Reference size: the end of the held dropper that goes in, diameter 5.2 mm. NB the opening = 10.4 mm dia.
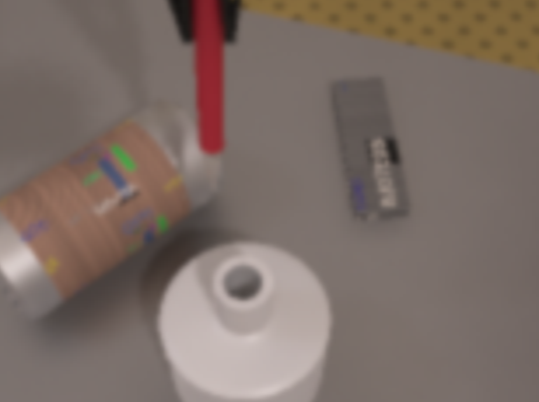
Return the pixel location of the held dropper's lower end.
(213, 191)
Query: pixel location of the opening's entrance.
(243, 282)
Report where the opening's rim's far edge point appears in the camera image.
(241, 264)
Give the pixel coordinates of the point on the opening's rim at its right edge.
(263, 280)
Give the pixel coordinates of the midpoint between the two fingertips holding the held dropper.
(209, 33)
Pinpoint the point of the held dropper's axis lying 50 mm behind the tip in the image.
(208, 36)
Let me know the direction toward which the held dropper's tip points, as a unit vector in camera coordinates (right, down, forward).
[-0.03, 0.63, 0.78]
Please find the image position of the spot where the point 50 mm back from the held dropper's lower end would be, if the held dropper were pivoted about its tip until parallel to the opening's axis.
(199, 61)
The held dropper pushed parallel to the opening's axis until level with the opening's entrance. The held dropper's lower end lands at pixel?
(214, 201)
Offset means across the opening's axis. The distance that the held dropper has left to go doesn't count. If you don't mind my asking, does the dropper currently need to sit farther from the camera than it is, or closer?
closer
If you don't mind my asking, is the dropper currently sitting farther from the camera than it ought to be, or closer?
farther
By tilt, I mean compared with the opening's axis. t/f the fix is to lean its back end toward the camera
true
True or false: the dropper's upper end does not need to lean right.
true
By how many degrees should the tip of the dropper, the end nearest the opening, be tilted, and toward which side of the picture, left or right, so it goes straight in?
3° to the right
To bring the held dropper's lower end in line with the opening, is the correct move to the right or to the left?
right
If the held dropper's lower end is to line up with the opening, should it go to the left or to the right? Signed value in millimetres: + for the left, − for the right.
-5.8
